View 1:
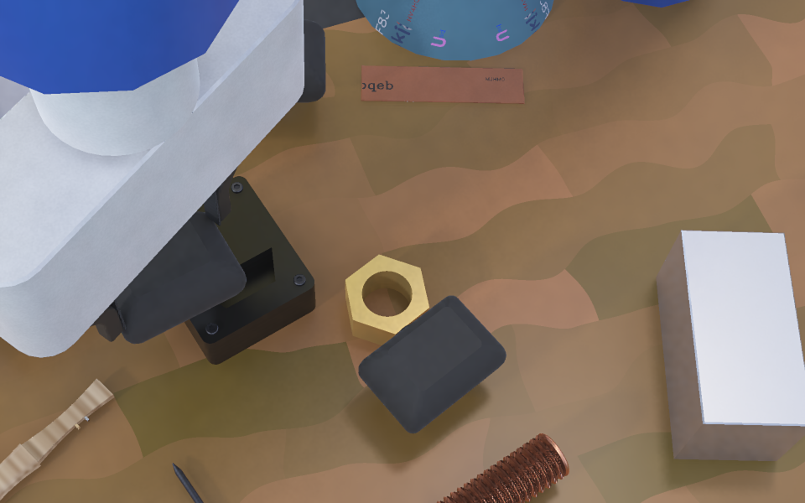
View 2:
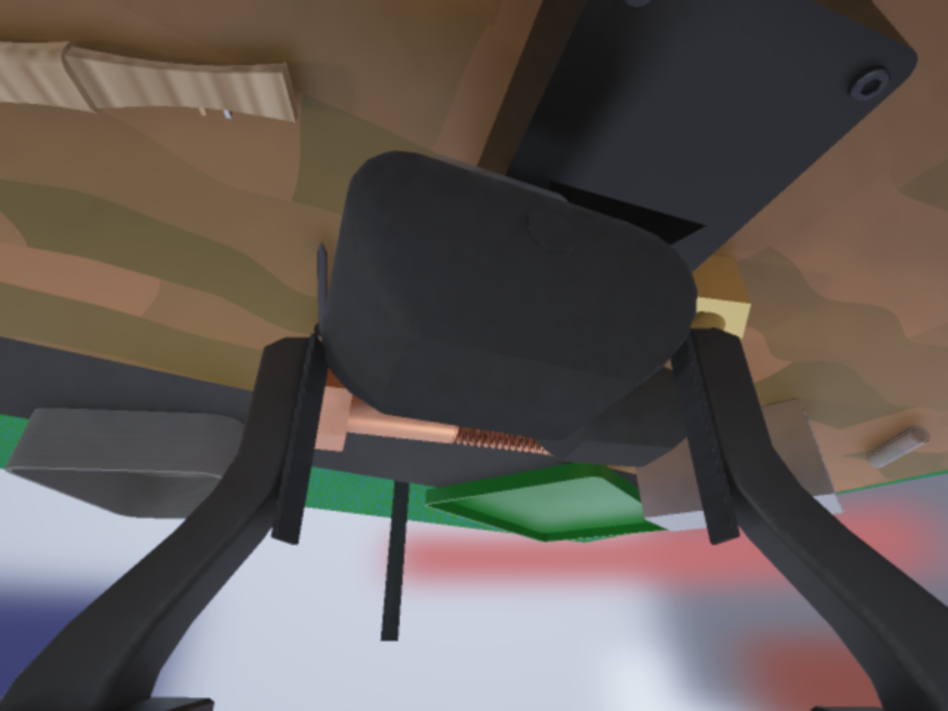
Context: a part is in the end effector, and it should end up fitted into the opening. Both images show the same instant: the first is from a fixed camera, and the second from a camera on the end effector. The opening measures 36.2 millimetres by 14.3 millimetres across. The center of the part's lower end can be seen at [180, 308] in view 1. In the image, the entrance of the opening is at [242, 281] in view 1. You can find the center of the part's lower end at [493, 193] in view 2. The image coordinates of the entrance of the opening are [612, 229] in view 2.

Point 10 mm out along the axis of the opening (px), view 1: [240, 270]
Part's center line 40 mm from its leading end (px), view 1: [163, 261]
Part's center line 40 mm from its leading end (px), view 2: [499, 376]
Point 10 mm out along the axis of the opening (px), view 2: [619, 265]
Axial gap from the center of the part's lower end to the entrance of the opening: 0.14 cm
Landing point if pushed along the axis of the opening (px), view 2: [493, 188]
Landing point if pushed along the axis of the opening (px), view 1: [180, 309]

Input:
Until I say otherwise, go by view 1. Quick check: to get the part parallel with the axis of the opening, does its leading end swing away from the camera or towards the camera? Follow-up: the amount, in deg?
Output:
Away, 2°

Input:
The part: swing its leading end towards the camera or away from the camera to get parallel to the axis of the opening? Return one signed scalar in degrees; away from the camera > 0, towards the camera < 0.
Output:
2

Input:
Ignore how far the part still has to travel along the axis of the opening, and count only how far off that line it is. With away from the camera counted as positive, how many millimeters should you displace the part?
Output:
6.1 mm

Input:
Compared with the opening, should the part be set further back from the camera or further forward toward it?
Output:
Further back

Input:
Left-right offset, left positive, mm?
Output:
26.7 mm

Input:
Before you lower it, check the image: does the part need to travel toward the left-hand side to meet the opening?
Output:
No

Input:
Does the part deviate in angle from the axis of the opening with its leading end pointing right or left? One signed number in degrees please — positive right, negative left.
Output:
1

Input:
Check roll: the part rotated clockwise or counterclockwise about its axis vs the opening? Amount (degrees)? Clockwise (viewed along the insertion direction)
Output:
Clockwise, 2°

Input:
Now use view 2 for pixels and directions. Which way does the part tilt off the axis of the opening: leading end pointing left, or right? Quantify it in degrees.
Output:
Left, 1°

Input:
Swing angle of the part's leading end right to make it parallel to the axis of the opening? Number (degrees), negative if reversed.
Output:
1
